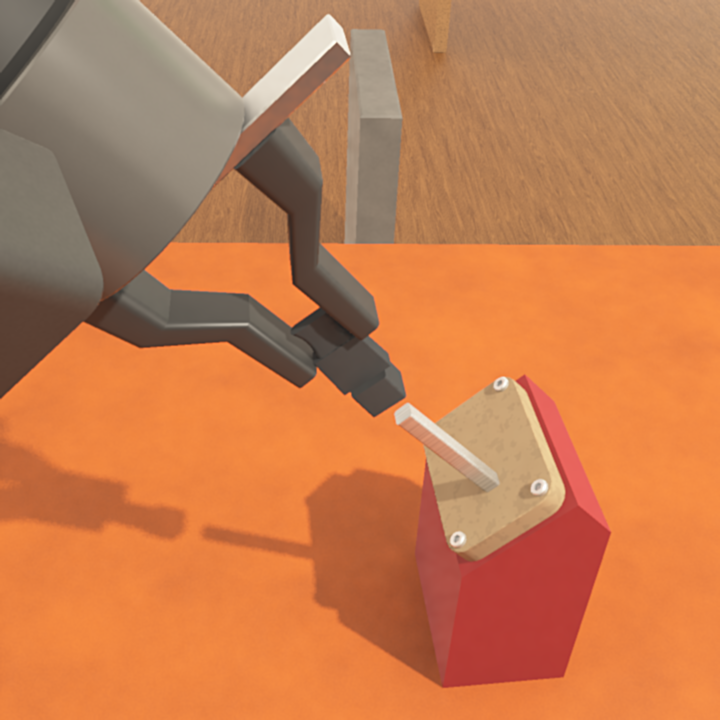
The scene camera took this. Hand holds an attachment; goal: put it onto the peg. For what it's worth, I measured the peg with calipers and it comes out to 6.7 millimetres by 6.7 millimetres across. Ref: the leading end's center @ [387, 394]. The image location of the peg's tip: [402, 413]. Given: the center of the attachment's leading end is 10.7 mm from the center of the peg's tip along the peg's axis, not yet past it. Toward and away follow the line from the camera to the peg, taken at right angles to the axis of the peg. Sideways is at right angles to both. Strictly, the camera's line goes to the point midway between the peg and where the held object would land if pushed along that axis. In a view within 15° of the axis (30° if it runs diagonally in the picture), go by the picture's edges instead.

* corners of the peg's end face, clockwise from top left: [394, 412], [408, 401], [411, 414], [396, 425]
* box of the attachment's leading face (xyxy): [368, 370, 407, 419]
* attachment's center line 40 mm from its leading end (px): [312, 322]
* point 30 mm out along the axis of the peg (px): [344, 367]
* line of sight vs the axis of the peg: 53.7°
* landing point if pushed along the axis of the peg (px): [407, 410]
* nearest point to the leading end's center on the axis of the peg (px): [382, 397]
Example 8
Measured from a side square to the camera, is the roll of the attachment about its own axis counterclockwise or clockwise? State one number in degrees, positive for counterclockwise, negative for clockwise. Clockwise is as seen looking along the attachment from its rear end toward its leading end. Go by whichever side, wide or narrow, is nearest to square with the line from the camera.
-22.2
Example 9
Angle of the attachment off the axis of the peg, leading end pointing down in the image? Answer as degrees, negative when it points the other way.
4.4
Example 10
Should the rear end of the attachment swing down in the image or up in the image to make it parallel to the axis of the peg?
down
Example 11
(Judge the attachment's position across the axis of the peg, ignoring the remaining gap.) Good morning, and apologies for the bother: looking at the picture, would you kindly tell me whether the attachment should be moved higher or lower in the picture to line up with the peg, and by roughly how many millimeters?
Lower, by 2 mm
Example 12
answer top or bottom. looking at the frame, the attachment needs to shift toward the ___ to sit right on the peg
bottom
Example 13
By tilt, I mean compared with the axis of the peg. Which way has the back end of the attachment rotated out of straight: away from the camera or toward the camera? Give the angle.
Toward the camera, 2.0°
